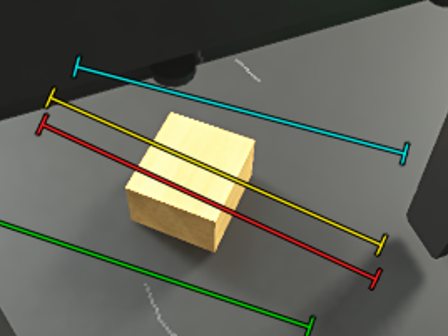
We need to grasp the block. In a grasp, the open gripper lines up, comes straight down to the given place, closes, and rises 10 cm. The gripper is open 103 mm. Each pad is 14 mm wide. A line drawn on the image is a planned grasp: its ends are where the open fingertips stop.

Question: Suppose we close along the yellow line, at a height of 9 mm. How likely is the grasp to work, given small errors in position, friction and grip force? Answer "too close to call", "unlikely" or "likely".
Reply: likely
